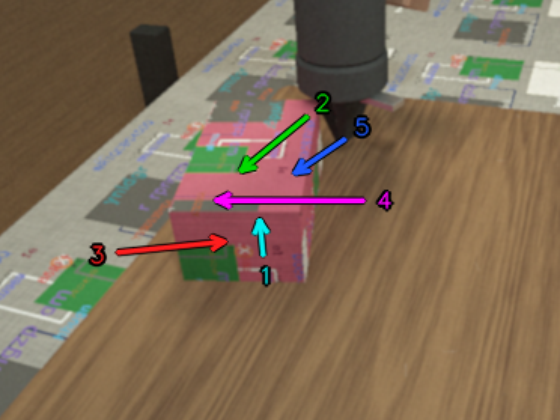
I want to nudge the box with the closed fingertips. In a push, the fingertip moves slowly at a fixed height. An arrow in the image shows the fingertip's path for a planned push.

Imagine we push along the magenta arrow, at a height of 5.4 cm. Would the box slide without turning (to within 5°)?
No
